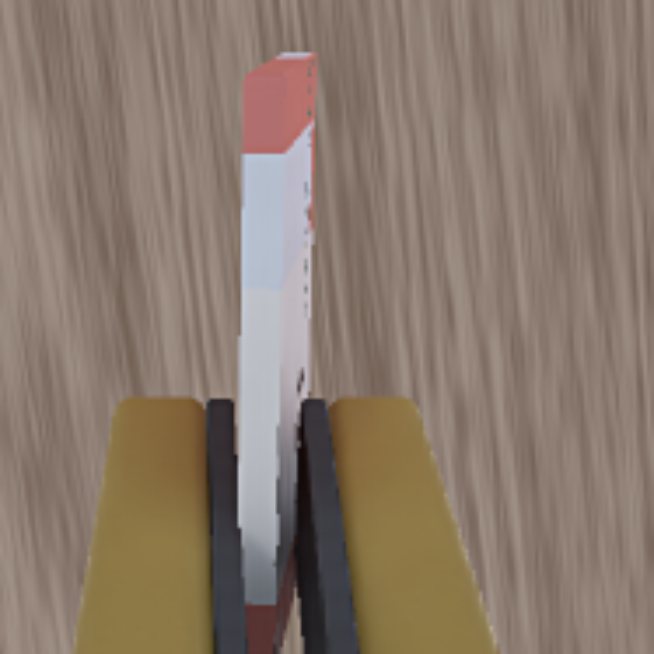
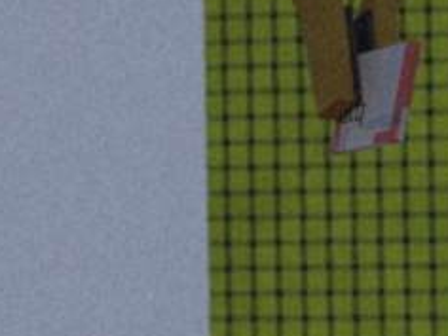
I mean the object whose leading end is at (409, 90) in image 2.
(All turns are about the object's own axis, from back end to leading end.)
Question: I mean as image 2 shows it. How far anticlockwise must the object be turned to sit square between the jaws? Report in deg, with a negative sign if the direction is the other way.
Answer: 8

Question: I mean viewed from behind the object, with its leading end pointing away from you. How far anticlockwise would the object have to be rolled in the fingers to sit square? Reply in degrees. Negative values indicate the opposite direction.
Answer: -8

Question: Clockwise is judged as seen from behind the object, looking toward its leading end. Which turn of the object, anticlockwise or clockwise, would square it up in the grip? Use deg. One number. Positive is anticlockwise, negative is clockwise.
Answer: -8
